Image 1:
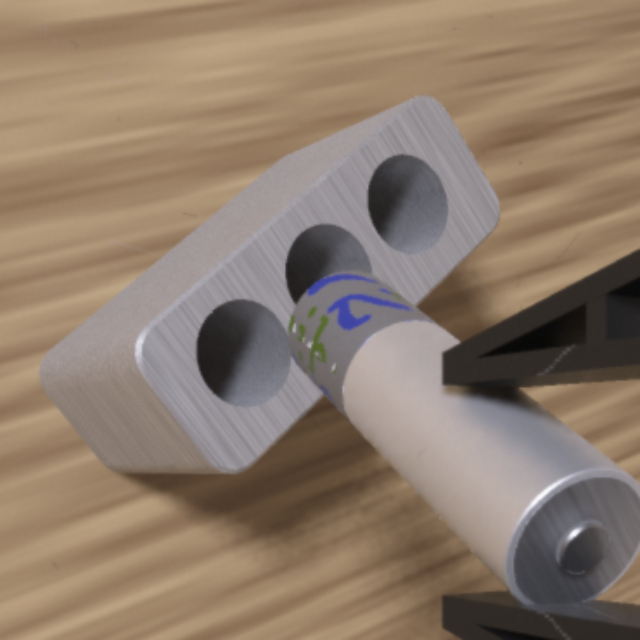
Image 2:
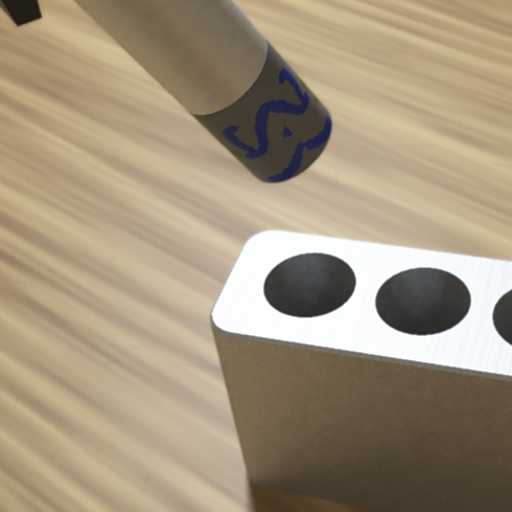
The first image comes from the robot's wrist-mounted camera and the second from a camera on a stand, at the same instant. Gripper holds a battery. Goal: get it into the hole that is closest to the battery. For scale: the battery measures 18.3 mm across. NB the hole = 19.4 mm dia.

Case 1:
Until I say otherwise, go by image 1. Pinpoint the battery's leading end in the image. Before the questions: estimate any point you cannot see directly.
(342, 326)

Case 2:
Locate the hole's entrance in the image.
(244, 353)

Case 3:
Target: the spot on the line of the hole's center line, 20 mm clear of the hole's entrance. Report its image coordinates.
(302, 343)

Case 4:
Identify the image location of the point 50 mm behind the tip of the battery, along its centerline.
(509, 479)

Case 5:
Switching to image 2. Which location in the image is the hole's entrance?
(309, 284)

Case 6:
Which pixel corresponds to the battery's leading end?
(290, 142)

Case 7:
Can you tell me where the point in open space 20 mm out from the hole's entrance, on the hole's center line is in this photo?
(298, 209)

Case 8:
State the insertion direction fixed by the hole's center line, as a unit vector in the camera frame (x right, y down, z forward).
[0.07, 0.72, 0.69]

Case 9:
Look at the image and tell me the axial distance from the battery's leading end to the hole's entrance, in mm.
34.6 mm

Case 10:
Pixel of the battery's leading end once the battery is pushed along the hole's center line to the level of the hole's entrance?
(310, 277)

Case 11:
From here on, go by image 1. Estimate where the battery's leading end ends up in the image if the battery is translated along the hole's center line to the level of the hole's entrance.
(237, 346)

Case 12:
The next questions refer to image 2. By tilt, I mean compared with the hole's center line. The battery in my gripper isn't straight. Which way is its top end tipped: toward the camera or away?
Toward the camera.

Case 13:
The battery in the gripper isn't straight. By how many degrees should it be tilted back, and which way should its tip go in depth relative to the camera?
8°, tip toward the camera

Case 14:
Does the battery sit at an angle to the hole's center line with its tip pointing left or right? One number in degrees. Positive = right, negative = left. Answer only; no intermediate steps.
27

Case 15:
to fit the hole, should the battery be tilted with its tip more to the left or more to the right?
left

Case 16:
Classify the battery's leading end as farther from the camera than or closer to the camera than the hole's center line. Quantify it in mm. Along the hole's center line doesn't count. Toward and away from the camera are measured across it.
Farther, 1.9 mm

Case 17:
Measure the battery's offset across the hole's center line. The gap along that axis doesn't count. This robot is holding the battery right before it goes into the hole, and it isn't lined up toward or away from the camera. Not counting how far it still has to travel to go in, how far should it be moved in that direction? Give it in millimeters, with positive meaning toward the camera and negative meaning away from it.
+1.9 mm
